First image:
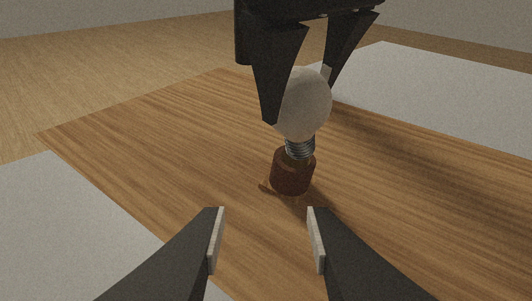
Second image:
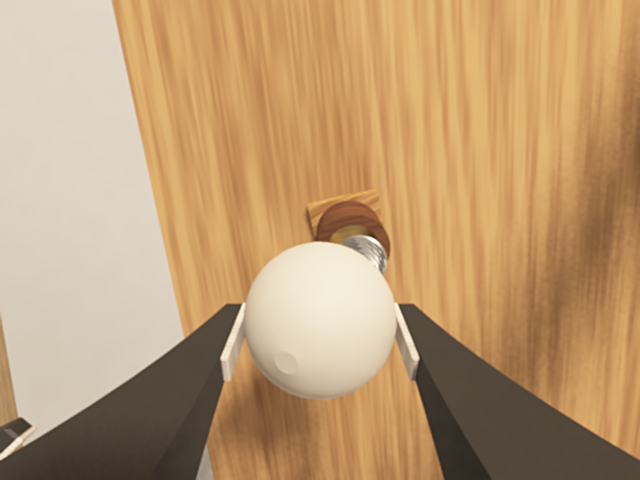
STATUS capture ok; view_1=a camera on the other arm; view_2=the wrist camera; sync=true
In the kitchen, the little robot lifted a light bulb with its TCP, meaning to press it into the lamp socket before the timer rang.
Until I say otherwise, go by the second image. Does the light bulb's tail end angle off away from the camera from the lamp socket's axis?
no
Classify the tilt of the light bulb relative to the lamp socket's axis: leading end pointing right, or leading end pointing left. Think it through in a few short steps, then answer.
Leading end at (362, 259)
50 mm back along its center line: (326, 307)
If it were straight, that would be at (379, 317)
The difference has a component of 48.2 px left
At about 2.85 px/mm, that's 48.2 / 2.85 = 16.9 mm
Its tail end leans asin(16.9 / 50) = 20° that way, so its leading end points right
So: right
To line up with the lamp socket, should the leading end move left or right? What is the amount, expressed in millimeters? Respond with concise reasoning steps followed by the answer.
Leading end at (362, 259), lamp socket at (353, 250)
Gap along the axis ≈ 9.3 mm
Pushed straight in, it lands at (359, 251)
Its miss has a component of 5.9 px right
Scale that way ≈ 1.95 px/mm
Offset = 5.9 / 1.95 = 3.0 mm
So: left, 3.0 mm
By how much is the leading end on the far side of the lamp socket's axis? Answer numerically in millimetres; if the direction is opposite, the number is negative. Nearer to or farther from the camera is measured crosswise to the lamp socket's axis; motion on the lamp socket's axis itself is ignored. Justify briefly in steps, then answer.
The second image: leading end at (362, 259), lamp socket at (353, 250)
The first image: leading end at (300, 149), lamp socket at (295, 158)
Let g be the gap along the axis, d the offset away from the second image's camera, and s the offset to the right in the second image
s ≈ 3.0 mm
In the second image it looks 5.1 mm out along the axis: 0.39 g + 0.92 d - 0.02 s = 5.1
In the first image it looks 8.9 mm out along the axis: 0.78 g - 0.14 d + 0.61 s = 8.9
Solving: g = 9.4 mm, d = 1.6 mm
So: +1.6
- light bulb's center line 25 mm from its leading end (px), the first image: (298, 130)
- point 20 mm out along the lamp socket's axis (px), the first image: (300, 140)
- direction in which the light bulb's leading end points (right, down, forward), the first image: [0.14, 0.60, 0.79]
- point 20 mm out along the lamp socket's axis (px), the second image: (357, 267)
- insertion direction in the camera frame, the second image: [0.00, -0.35, 0.94]
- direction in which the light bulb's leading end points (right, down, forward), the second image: [0.36, -0.29, 0.88]
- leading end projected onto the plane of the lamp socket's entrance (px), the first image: (298, 157)
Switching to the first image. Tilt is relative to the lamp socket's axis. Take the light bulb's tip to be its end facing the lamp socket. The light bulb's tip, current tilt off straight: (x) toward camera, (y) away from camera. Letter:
y
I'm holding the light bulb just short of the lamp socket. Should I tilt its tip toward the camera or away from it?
Toward the camera.
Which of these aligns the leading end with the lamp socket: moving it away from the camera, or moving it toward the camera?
toward
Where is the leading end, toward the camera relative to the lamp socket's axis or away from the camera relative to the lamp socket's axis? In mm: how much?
away, 2.6 mm
